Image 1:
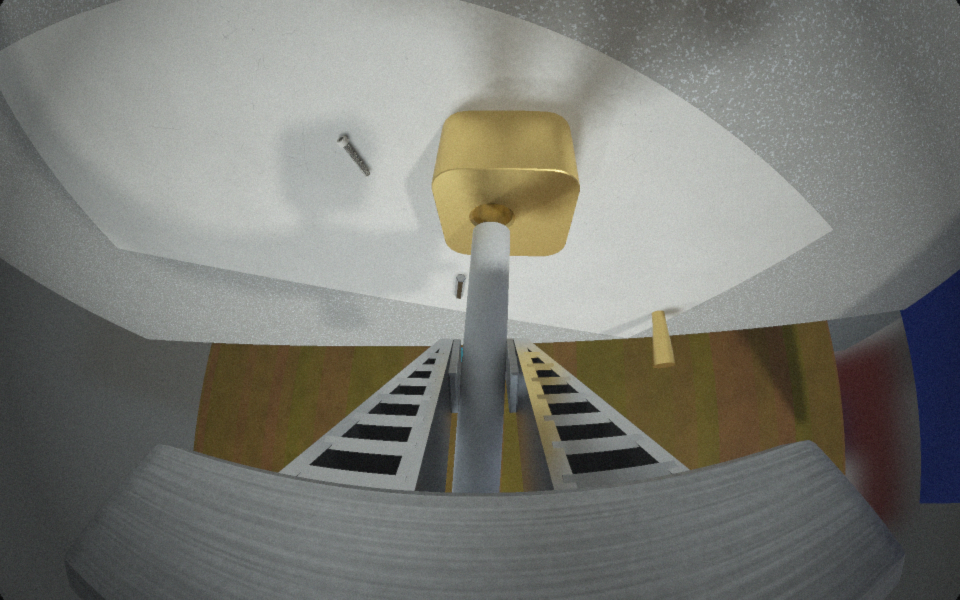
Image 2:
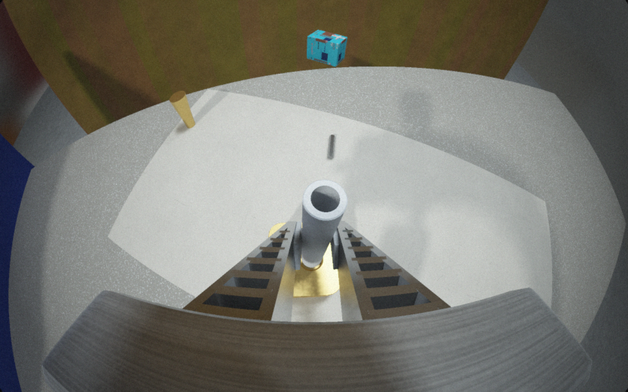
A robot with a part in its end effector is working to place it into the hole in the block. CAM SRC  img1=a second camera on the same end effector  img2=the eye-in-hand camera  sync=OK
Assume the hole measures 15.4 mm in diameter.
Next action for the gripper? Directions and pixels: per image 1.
It's lined up and straight, so slide it straight in.
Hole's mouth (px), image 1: (492,218)
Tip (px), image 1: (491,232)
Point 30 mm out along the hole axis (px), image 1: (488,289)
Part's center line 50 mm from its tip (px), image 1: (483,368)
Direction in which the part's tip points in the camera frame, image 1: [0.06, -0.91, 0.40]
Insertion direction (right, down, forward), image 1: [0.05, -0.92, 0.40]
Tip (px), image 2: (311,257)
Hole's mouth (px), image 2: (311,258)
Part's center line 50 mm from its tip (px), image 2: (316,237)
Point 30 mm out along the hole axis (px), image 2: (312,249)
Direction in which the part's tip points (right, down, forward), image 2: [-0.05, 0.44, 0.89]
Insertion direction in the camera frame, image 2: [-0.04, 0.45, 0.89]
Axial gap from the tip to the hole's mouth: 7.3 mm
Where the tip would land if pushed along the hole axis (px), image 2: (311,259)
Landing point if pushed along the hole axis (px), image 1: (492,217)
